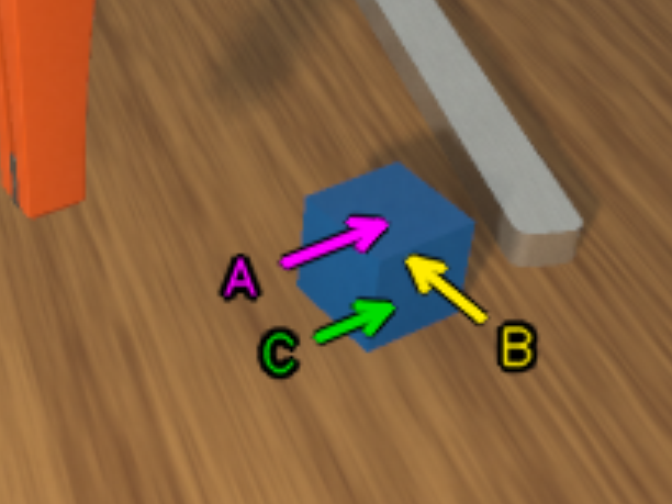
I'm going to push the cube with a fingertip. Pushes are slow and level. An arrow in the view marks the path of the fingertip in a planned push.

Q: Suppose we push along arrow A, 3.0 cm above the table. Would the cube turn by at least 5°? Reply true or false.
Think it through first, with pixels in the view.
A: The push goes from [286, 262] to [380, 224].
In the view, it goes mostly right.
The center of mass is at [382, 255]. Projected to the push's height, it's at [387, 221].
The push's line passes through the center of mass.
Pushing right, through the center of mass, slides it with almost no turn.
Answer: false
